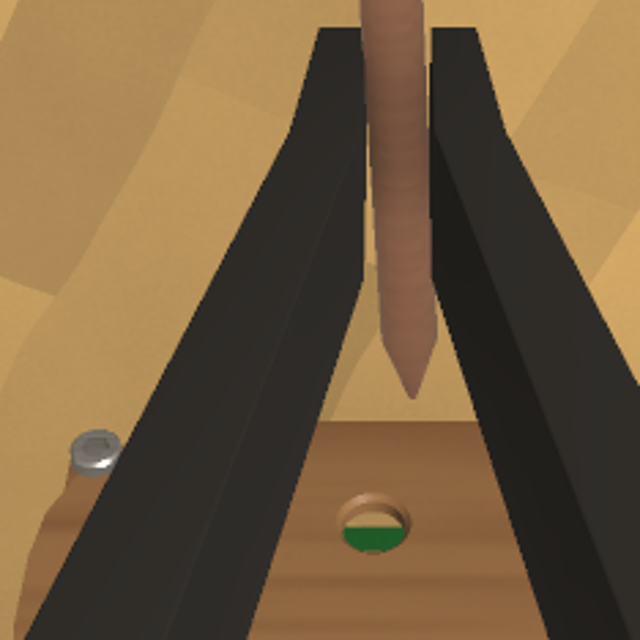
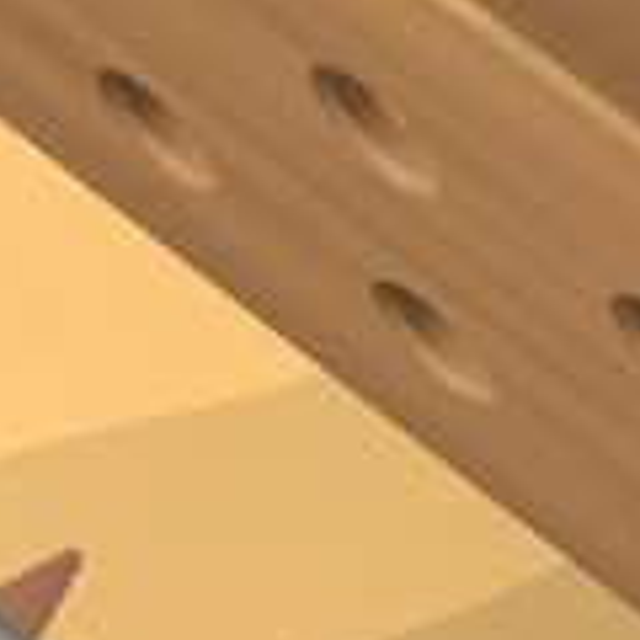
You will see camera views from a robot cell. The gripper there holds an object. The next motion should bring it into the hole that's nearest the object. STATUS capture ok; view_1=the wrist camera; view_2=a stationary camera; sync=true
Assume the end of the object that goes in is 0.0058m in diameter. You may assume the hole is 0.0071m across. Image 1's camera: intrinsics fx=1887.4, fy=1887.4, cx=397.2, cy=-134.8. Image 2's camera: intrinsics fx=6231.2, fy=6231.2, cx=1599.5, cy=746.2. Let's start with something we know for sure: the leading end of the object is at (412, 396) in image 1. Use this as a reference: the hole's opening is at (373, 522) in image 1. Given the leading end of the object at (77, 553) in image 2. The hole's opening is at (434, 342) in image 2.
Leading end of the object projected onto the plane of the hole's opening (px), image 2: (369, 281)
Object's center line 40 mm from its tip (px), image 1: (396, 92)
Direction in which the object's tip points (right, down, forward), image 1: [0.04, 0.86, 0.51]
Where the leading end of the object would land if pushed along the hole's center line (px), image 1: (411, 533)
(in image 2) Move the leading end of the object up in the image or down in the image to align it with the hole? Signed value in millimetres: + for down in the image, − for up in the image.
4
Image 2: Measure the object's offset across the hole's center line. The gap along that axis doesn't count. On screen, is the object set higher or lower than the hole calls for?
higher
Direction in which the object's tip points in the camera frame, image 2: [0.60, -0.70, 0.40]
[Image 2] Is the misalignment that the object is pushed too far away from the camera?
Yes
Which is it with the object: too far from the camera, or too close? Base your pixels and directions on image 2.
Too far from the camera, 1 mm.
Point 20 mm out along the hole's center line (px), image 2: (152, 607)
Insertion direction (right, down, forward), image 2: [0.63, -0.68, 0.36]
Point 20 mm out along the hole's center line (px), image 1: (372, 390)
